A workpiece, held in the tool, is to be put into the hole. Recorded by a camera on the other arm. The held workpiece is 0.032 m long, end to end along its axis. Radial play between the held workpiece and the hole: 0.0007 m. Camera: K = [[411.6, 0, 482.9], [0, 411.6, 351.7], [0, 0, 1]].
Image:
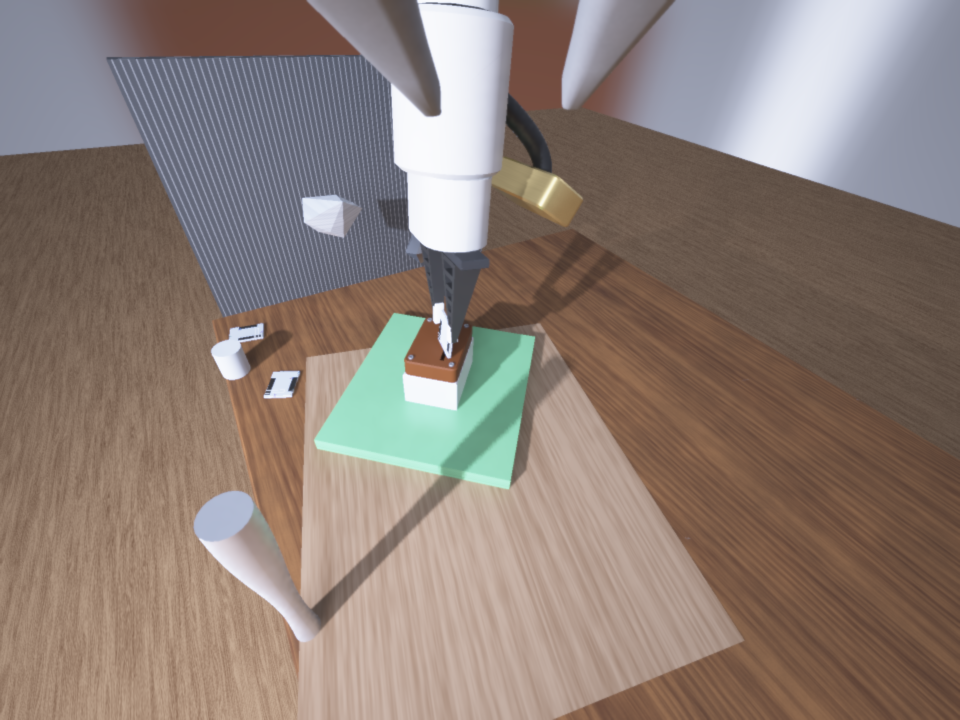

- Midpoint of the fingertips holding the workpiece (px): [445, 330]
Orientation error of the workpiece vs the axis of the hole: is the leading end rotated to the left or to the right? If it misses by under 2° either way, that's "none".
Left
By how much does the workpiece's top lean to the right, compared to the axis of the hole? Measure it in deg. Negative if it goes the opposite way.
+4.9
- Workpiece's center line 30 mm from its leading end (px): [447, 321]
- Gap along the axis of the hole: 2.3 mm
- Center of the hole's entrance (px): [445, 350]
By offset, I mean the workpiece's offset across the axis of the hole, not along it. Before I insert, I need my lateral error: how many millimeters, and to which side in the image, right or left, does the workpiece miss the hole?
1.3 mm, left
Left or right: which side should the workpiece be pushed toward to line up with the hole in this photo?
right
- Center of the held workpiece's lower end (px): [444, 348]
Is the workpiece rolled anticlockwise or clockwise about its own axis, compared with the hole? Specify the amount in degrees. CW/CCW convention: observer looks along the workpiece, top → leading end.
Anticlockwise, 35.8°
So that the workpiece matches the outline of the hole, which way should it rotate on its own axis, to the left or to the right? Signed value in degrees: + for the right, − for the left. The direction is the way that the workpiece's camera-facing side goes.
-35.8
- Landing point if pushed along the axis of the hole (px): [444, 350]
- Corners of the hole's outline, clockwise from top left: [447, 340], [451, 341], [443, 360], [439, 359]
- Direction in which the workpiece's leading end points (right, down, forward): [-0.14, 0.69, 0.71]
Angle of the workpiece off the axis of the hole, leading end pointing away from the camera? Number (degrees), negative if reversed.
+4.3
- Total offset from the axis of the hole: 1.3 mm
